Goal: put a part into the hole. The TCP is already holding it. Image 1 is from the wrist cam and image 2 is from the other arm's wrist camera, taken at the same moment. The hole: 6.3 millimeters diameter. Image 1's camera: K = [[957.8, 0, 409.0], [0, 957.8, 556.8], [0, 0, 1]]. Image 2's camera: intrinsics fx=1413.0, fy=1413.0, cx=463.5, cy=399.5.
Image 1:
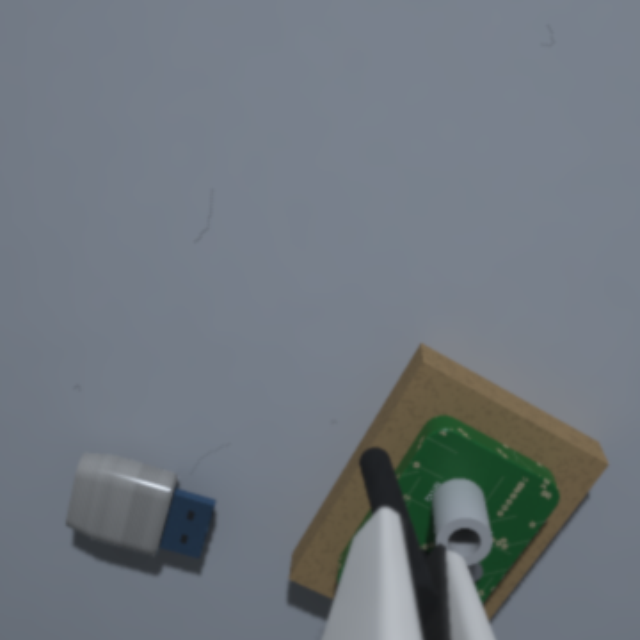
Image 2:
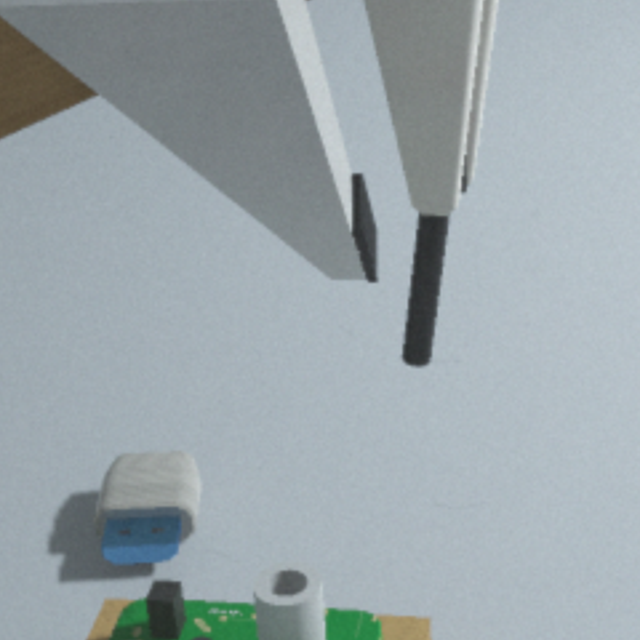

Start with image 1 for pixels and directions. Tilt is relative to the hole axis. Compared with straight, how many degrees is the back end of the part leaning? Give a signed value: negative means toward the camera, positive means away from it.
-4.0°

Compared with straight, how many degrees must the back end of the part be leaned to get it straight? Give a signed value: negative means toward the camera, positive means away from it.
+4.0°

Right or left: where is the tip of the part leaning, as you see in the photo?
left

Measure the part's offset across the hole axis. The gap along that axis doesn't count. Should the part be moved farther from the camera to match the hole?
Yes

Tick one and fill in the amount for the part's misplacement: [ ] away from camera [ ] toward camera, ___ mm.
Toward camera, 30 mm

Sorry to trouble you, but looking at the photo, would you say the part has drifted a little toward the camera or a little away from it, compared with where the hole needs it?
toward

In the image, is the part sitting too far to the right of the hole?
No

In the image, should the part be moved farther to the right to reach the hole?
Yes
